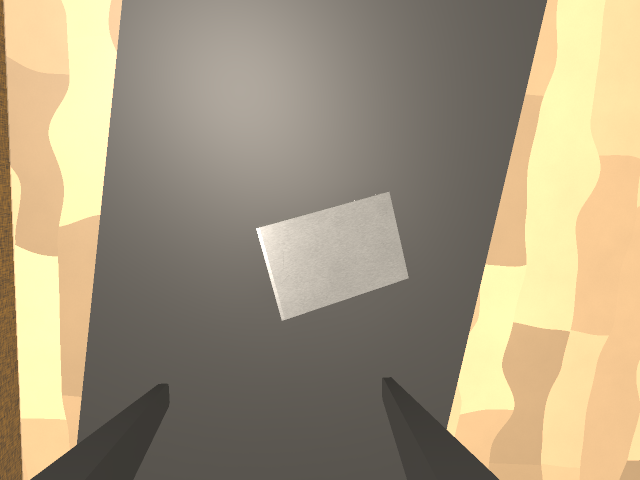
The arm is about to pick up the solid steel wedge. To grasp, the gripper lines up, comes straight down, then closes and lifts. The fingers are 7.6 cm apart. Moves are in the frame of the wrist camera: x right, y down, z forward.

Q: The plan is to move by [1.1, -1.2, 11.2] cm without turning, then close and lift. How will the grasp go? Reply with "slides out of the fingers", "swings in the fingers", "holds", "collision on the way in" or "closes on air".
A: slides out of the fingers

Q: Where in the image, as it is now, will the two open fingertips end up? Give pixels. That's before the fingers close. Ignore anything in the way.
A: [251, 306] and [372, 304]

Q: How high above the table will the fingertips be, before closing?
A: 1.4 cm

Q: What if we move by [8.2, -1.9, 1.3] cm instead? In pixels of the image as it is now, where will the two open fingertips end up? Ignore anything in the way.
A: [394, 330] and [585, 325]

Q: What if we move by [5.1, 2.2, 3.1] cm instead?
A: [315, 417] and [488, 411]

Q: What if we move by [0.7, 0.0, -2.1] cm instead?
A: [165, 418] and [413, 410]

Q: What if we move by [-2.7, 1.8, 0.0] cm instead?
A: [92, 443] and [307, 436]

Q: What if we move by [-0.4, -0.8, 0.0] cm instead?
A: [158, 369] and [371, 363]

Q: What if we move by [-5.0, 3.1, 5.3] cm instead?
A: [106, 416] and [264, 411]

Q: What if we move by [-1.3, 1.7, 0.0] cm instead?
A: [133, 442] and [346, 435]

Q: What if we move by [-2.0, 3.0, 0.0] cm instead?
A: [113, 478] and [327, 469]
